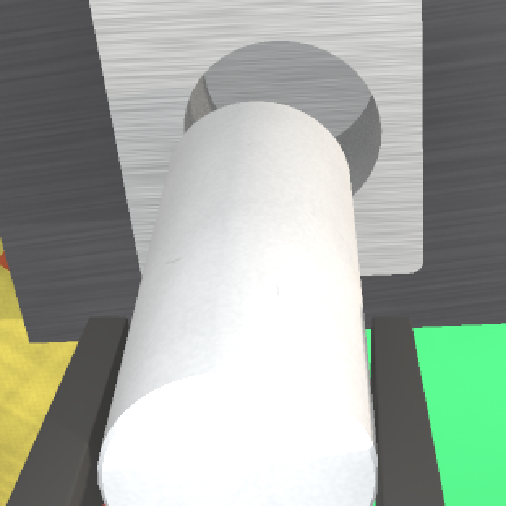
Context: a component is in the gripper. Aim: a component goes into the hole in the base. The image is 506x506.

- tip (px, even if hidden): [259, 184]
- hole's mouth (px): [282, 135]
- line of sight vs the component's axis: 28.4°
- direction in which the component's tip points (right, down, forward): [-0.04, -0.53, 0.85]
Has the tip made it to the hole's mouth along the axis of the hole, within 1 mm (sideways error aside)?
no
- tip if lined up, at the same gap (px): [279, 161]
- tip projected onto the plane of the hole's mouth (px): [263, 156]
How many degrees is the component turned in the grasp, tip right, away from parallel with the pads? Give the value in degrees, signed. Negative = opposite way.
-2.1
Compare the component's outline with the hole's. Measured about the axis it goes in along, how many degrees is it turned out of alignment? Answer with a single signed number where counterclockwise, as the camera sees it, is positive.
-2.9 degrees
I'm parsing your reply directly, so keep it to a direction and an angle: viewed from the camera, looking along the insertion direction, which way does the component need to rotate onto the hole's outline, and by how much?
counterclockwise 2.9°
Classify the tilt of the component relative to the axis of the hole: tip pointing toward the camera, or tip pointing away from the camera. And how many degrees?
0.5° away
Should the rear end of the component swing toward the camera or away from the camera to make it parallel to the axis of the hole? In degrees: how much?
0.5° away
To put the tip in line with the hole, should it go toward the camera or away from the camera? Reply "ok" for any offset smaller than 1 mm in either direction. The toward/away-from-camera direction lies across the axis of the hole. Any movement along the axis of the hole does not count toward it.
toward
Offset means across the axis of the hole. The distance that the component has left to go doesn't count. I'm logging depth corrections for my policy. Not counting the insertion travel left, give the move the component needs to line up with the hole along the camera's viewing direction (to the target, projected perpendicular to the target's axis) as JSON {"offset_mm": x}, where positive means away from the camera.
{"offset_mm": -5.2}
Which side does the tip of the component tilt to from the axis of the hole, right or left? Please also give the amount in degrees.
2.1° left
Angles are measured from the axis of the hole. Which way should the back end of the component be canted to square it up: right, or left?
It should be canted left.
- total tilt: 2.1°
